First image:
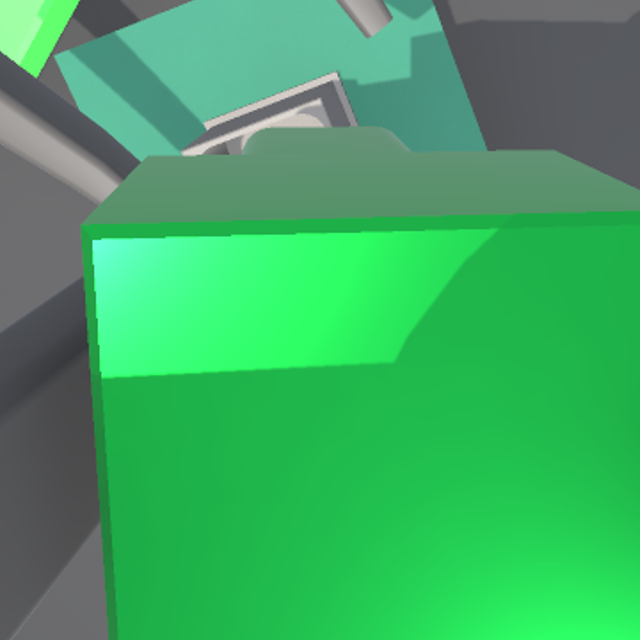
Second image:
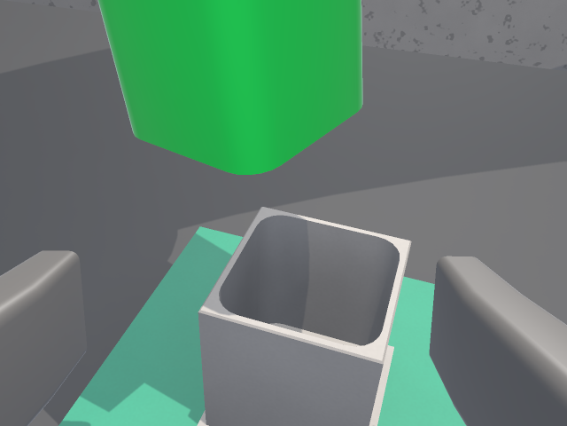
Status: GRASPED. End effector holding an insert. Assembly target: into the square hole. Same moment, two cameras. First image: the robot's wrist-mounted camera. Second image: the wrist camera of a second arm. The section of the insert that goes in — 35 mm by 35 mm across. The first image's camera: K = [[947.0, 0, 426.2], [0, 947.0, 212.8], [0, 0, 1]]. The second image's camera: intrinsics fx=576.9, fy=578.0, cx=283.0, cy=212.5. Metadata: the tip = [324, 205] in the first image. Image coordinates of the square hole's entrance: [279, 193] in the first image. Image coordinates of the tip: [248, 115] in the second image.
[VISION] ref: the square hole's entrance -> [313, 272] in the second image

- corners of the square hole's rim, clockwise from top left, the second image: [265, 210], [403, 242], [376, 353], [209, 307]
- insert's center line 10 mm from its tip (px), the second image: [241, 65]
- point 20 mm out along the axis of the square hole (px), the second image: [320, 200]

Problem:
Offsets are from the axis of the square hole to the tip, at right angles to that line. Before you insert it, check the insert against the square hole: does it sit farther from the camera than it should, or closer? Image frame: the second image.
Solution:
Farther
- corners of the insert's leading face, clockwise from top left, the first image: [241, 127], [402, 126], [402, 279], [246, 284]

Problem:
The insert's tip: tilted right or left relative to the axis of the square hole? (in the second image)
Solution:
right

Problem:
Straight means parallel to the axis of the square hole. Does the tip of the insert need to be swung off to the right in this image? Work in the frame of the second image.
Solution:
No.
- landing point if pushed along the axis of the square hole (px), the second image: [247, 255]

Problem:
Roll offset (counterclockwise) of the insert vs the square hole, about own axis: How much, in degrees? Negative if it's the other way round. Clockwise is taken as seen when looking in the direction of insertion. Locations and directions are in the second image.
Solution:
-21
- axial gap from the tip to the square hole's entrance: 0.0360 m

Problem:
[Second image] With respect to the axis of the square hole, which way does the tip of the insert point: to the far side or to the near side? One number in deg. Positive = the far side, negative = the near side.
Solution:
-2

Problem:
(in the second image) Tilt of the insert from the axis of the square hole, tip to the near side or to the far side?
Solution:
near side
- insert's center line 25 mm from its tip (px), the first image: [330, 229]
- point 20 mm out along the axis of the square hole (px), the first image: [268, 212]
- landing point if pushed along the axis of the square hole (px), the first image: [336, 172]

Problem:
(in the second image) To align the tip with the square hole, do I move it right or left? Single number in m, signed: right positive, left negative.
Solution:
0.0152

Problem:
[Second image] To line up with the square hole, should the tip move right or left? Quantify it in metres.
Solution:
0.0152 m right

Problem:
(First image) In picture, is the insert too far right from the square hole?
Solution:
Yes

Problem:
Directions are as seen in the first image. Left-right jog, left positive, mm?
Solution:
14.8 mm

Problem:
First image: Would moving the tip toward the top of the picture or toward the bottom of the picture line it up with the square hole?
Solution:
down

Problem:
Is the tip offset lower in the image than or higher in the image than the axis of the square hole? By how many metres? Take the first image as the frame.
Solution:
0.0055 m higher
